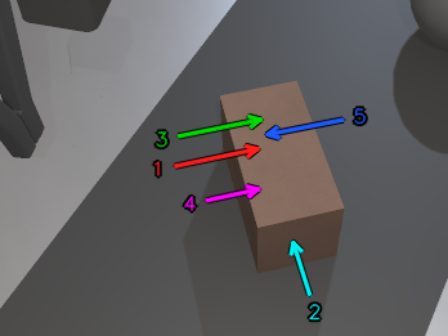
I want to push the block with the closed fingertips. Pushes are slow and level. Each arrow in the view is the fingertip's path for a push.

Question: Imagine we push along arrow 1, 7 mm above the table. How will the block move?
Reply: It slides, and turns clockwise by about 25° (seen from above).
